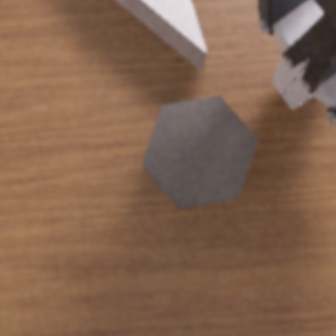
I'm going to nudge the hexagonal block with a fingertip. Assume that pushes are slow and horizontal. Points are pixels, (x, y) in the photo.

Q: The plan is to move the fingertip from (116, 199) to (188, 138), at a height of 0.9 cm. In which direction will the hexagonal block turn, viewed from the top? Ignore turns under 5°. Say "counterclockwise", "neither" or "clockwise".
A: clockwise
